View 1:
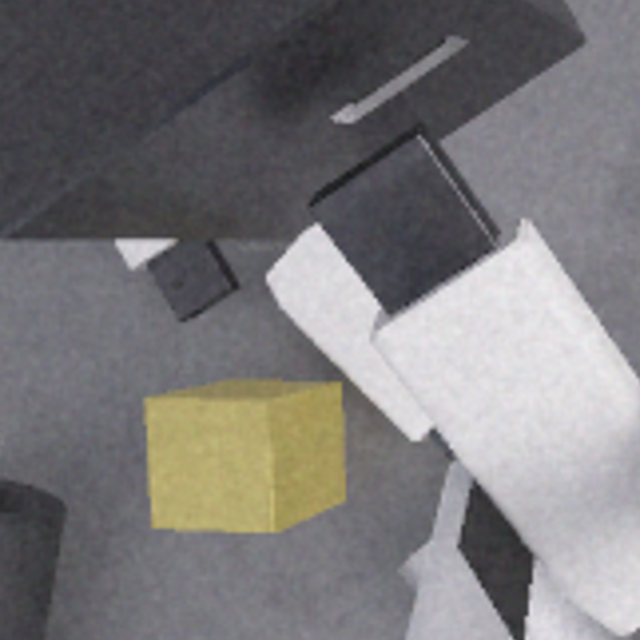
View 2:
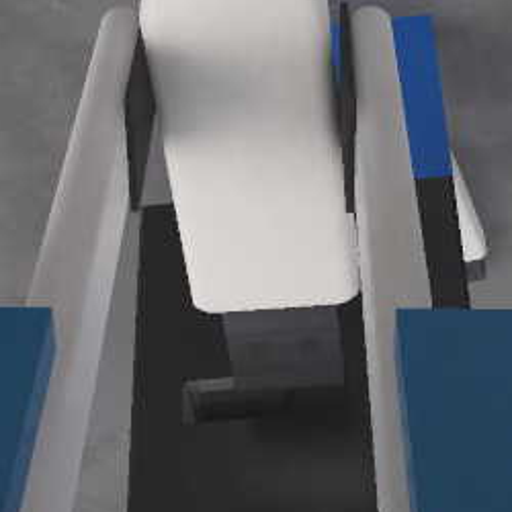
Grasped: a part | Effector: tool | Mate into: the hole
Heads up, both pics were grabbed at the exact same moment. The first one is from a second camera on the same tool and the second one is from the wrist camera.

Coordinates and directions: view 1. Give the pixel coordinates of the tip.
(364, 163)
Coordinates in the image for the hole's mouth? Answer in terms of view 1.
(399, 80)
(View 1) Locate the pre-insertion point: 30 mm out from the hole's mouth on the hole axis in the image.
(577, 385)
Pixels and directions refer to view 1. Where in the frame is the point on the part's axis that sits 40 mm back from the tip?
(614, 507)
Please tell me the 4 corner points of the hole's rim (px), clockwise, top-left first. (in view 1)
(328, 119), (450, 34), (469, 42), (351, 123)
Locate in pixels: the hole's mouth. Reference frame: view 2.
(240, 397)
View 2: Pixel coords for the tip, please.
(291, 376)
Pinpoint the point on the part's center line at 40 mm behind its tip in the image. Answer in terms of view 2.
(239, 44)
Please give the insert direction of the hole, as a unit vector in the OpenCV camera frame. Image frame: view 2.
[0.14, 0.65, 0.74]
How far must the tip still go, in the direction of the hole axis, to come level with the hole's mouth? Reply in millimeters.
4 mm
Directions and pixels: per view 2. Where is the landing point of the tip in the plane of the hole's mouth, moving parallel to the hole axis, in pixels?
(296, 395)
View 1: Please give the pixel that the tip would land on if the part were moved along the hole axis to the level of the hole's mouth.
(339, 120)
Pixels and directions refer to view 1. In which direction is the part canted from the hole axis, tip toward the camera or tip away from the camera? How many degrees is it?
toward, 20.3°
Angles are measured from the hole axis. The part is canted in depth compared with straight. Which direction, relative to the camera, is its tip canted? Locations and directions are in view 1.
Toward the camera
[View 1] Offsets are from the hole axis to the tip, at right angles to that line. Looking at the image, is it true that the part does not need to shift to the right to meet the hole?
No
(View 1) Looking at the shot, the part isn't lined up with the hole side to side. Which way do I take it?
Right
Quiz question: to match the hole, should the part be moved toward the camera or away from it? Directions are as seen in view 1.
Toward it
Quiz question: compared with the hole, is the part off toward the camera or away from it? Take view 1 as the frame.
Away from it
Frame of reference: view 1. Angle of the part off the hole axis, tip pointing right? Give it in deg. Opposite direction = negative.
-5.2
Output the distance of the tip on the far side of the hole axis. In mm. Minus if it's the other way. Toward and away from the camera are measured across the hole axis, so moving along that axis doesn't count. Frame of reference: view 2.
-2
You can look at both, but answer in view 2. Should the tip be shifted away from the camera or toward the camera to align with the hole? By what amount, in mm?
away, 2 mm
